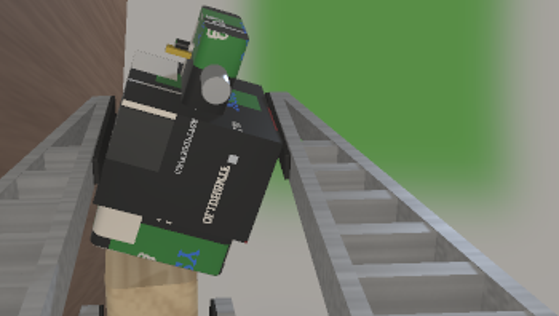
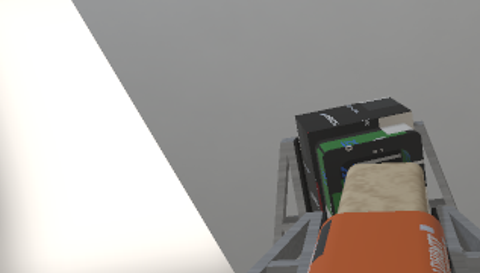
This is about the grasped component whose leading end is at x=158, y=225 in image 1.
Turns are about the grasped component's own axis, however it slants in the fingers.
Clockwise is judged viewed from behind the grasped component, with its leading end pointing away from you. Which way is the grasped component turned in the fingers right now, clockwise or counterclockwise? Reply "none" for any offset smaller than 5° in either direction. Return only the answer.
none

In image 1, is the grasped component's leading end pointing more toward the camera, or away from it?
Away
